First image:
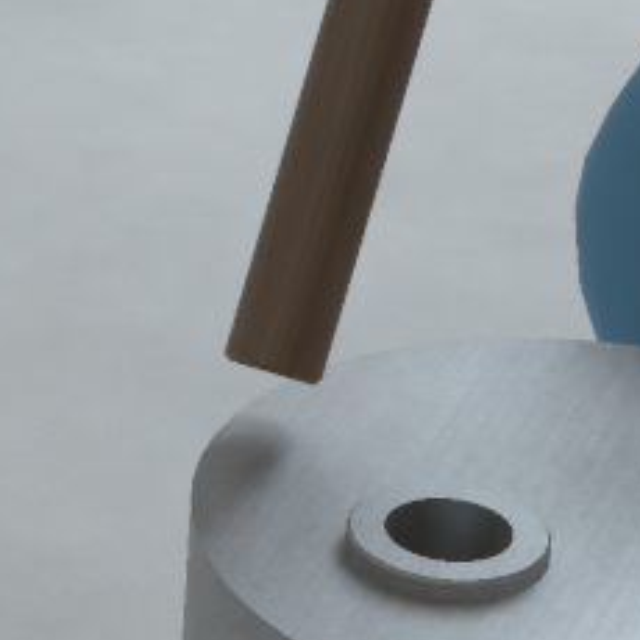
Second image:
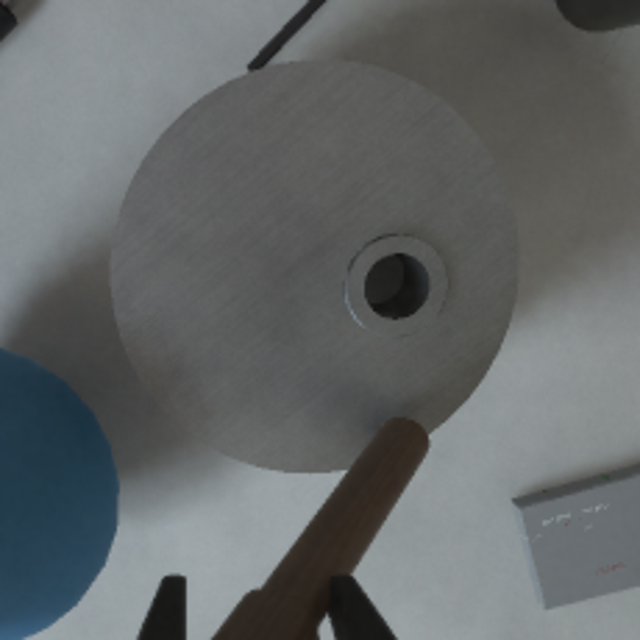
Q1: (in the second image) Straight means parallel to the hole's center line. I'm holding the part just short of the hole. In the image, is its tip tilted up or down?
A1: Up
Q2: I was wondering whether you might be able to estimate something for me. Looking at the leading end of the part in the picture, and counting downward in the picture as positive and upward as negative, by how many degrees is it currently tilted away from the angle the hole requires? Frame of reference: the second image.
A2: -16°
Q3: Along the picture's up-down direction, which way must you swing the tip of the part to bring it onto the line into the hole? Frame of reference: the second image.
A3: Downward
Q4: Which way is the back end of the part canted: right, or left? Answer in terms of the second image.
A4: It's canted left.
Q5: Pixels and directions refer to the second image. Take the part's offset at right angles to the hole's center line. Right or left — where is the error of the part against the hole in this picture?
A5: Right
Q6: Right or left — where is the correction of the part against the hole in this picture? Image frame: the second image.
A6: Left
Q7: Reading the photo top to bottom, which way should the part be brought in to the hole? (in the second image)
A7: Toward the top
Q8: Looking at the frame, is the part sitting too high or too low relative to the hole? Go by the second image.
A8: Too low
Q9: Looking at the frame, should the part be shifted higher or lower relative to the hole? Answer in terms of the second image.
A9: Higher
